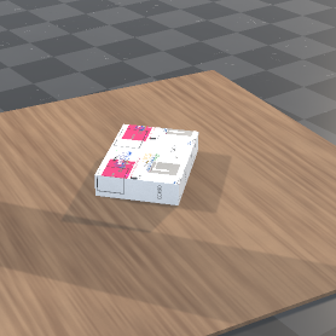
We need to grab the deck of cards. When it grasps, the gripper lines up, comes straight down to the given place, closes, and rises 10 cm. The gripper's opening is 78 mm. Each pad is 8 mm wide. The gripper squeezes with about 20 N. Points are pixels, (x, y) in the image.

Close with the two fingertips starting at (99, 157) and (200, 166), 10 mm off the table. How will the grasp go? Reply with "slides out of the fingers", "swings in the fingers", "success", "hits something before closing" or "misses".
success
